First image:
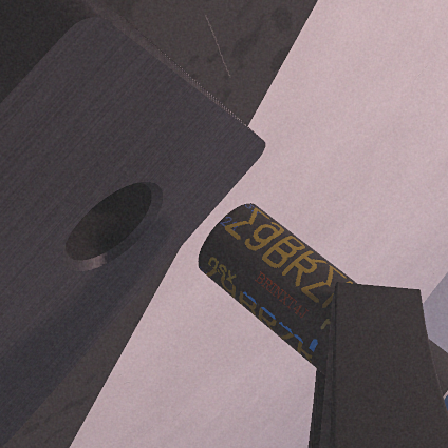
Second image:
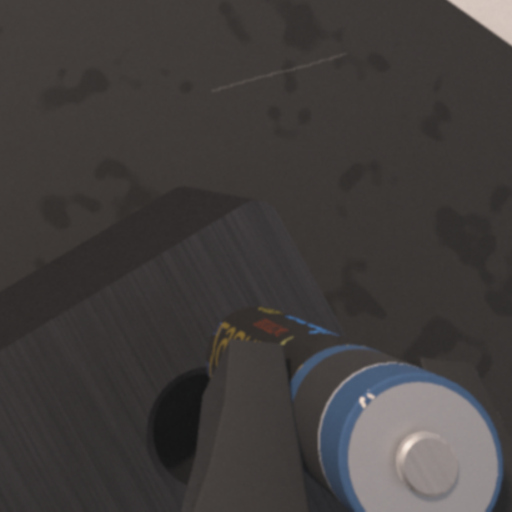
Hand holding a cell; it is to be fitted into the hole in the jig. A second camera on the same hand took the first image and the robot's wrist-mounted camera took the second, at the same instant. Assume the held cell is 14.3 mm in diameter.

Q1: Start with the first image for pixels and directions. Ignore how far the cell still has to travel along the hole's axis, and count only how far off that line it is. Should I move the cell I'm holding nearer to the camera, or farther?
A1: I should move it nearer.
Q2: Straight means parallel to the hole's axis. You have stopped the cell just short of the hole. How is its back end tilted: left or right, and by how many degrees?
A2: Right, 4°
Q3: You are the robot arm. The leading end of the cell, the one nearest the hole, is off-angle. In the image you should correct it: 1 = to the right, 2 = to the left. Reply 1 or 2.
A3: 1
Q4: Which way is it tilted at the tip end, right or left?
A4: left
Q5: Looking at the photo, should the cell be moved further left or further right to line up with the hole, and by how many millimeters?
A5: Further left, 11.7 mm
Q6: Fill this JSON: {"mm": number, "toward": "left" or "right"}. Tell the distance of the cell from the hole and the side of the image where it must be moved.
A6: {"mm": 11.7, "toward": "left"}
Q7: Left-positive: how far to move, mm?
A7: 11.7 mm
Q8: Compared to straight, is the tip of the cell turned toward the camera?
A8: No
